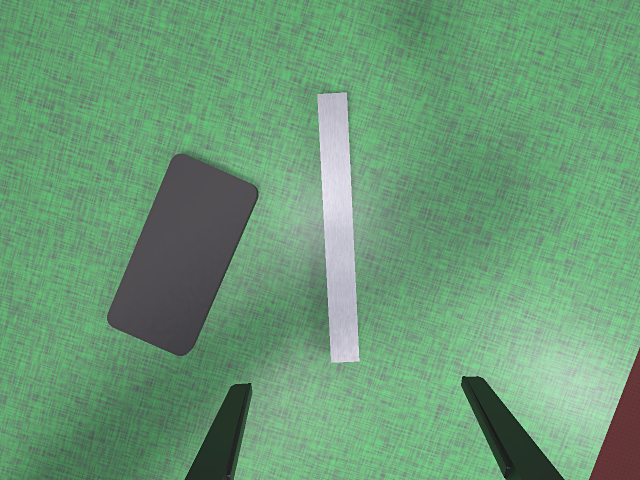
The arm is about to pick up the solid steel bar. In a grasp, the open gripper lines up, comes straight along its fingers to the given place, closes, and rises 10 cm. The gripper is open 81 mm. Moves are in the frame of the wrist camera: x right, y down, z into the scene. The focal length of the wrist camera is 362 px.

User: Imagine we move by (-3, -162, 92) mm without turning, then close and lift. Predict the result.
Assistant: The fingers miss it, and close on air.
